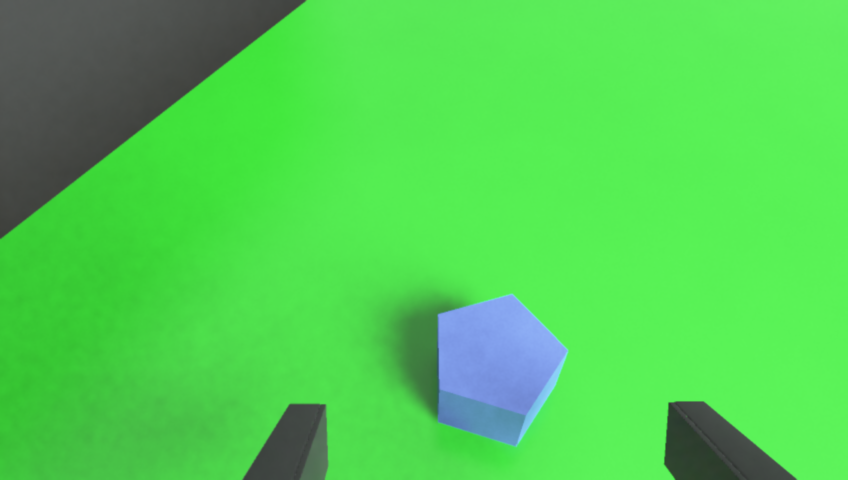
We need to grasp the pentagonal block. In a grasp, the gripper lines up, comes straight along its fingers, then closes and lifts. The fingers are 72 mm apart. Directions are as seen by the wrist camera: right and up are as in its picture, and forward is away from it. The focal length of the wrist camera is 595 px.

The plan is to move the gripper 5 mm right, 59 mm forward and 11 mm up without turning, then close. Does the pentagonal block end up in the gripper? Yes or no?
Yes

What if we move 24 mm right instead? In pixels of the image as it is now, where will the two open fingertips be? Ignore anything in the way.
(441, 435) and (778, 433)

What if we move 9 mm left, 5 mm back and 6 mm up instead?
(278, 414) and (631, 412)

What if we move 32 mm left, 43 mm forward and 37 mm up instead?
(240, 255) and (494, 254)
